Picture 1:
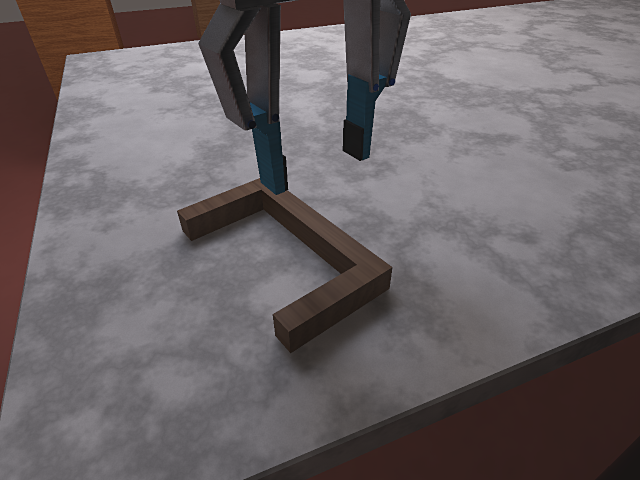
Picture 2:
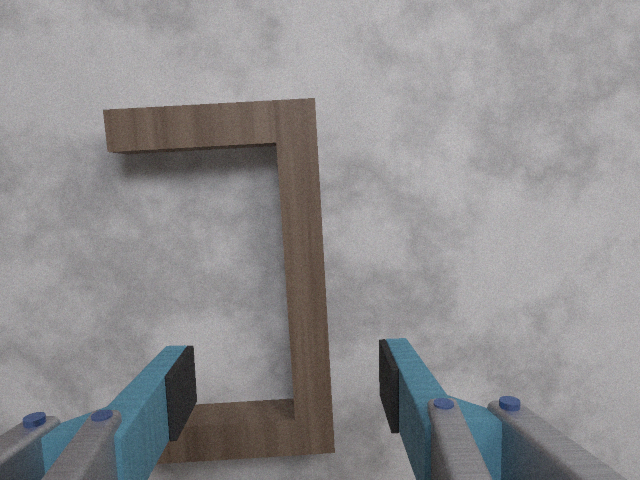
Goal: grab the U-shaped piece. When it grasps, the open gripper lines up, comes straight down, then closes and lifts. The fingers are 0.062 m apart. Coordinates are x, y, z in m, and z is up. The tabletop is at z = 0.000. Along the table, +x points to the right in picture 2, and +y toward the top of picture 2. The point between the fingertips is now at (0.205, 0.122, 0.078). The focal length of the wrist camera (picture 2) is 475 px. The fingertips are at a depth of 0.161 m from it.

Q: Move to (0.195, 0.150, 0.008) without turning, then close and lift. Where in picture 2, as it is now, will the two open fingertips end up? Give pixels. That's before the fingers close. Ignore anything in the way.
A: (208, 257) and (339, 253)

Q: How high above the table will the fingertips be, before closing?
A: 0.008 m

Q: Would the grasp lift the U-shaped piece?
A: Yes.
